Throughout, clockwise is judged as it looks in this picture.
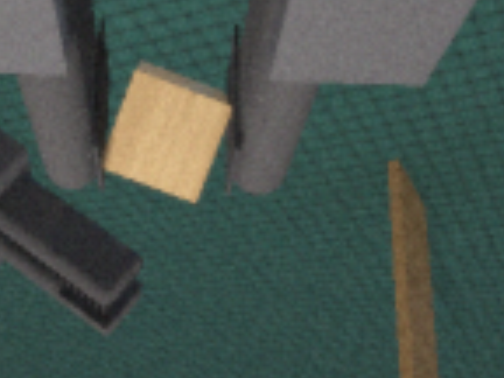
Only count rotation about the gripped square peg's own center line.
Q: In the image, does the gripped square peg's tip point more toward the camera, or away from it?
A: away
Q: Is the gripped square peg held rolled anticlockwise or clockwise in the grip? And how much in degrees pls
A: 19° clockwise
